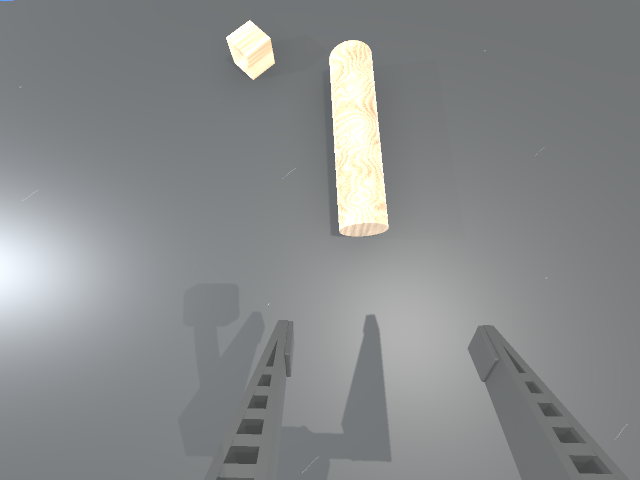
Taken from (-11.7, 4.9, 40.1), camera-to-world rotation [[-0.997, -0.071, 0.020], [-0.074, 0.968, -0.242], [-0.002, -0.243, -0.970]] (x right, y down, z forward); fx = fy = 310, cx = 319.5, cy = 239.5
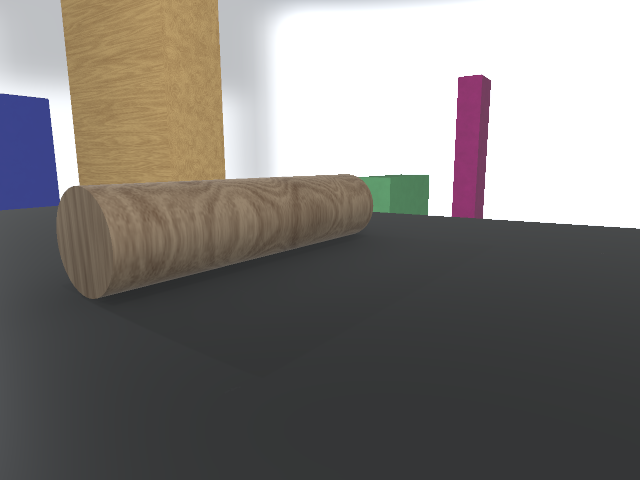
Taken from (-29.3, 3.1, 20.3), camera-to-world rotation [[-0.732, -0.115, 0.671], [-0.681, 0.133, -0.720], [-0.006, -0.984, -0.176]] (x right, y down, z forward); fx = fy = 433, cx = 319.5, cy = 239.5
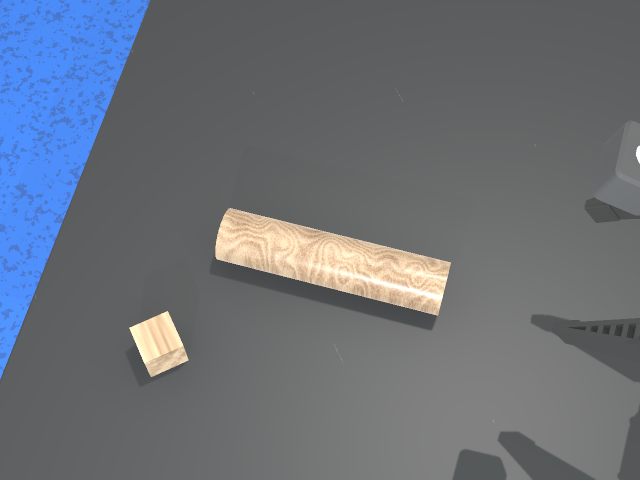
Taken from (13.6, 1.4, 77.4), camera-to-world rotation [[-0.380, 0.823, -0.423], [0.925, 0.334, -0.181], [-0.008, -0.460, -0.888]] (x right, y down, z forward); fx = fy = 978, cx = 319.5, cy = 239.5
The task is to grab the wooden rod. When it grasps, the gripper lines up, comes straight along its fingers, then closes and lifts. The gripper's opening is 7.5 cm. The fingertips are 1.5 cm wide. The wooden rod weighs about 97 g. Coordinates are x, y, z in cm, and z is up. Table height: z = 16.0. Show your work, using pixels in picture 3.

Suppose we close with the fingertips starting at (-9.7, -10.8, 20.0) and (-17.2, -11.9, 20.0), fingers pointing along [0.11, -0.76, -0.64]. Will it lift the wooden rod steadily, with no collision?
Open fingertips: (289, 287) and (318, 189)
Their height above the table: 4.0 cm
Way in: clear.
The fingers overlap it by 0.3 cm from their tips.
They meet a corner or a slope.
That's too steep for friction to hold.
Answer: No.
